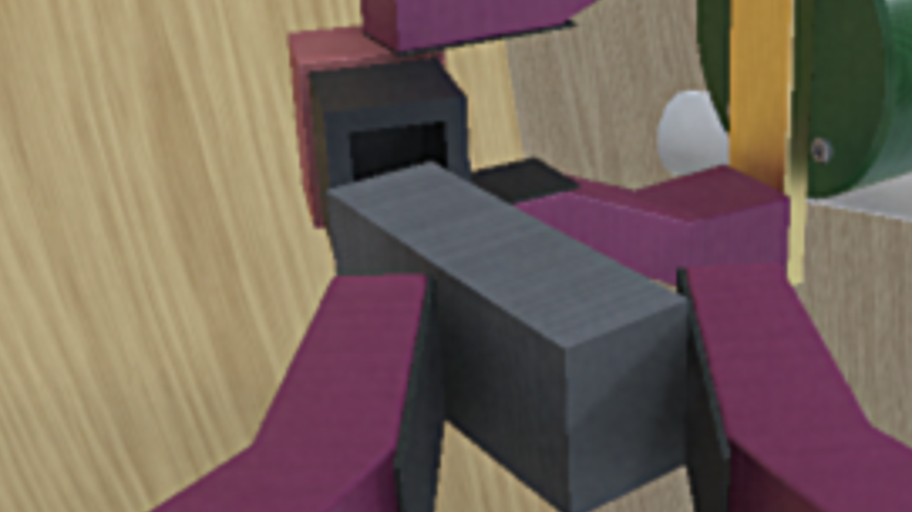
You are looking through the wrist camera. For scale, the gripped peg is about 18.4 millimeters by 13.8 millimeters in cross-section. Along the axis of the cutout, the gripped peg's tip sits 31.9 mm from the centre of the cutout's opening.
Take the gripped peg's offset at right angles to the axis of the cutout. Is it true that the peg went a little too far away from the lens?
No
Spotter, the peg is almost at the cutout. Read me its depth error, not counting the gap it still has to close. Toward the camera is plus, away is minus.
+8 mm
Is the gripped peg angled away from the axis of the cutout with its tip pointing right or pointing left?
Left
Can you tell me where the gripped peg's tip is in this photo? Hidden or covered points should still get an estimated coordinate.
x=386, y=248
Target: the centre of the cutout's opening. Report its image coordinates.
x=401, y=187
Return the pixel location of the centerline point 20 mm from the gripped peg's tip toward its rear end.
x=478, y=312
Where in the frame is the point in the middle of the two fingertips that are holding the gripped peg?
x=558, y=345
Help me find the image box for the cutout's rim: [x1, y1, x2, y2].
[348, 120, 452, 252]
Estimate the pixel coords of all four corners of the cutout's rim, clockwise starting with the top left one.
x=348, y=132, x=445, y=120, x=452, y=239, x=359, y=252
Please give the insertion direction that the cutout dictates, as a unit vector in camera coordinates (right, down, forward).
[-0.30, -0.27, 0.91]
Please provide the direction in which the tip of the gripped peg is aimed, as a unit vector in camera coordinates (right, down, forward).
[-0.60, -0.22, 0.77]
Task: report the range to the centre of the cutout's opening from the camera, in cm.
17.5 cm
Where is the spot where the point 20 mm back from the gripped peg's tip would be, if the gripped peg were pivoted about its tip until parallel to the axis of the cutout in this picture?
x=419, y=326
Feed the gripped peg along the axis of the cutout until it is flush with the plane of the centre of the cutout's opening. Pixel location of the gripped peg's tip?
x=349, y=157
